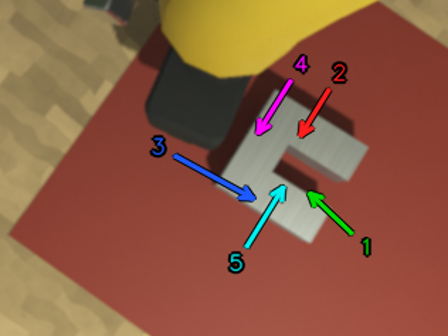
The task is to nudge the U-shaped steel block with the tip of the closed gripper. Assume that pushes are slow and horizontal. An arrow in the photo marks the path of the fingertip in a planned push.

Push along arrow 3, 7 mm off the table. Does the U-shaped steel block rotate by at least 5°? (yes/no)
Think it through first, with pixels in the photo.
The push goes from [175, 156] to [252, 198].
In the photo, it goes mostly right.
The center of mass is at [284, 164].
The push's line passes below the center of mass.
Pushing right, below the center of mass, turns it counterclockwise.
Answer: yes
